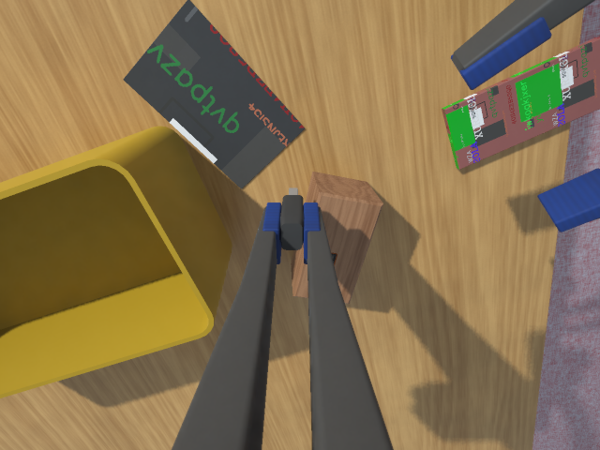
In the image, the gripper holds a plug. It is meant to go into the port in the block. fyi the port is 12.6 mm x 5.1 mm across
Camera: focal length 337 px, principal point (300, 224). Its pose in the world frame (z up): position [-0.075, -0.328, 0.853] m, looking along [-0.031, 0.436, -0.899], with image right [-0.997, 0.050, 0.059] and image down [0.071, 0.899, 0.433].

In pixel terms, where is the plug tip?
(293, 198)
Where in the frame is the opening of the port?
(329, 263)
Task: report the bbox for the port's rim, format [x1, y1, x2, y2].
[322, 253, 336, 272]
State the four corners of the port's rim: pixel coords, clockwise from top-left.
(328, 253), (336, 254), (331, 272), (322, 271)
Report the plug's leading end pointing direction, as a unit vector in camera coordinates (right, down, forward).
[0.00, -0.44, 0.90]
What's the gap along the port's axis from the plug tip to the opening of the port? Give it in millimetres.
1.7 mm
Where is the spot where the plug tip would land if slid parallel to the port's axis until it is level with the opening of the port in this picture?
(293, 197)
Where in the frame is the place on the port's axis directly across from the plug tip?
(330, 264)
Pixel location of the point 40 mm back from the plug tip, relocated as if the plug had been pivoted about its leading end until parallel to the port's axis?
(297, 234)
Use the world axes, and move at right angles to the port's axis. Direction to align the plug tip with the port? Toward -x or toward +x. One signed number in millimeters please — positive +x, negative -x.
-18.4
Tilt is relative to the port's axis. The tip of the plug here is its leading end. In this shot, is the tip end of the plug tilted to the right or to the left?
It's tilted to the right.
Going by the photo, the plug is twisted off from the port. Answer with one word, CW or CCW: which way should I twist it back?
CW
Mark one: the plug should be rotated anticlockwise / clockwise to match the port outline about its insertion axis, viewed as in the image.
clockwise
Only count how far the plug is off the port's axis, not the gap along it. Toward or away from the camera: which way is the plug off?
Toward the camera
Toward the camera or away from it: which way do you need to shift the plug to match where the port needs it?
Away
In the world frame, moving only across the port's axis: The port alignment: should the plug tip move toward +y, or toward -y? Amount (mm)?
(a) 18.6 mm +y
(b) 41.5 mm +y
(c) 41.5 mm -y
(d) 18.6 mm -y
b
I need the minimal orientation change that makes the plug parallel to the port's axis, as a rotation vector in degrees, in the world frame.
[0, -3, 0]
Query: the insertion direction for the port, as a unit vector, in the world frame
[0.00, 0.00, -1.00]
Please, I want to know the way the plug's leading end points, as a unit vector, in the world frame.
[-0.06, 0.00, -1.00]
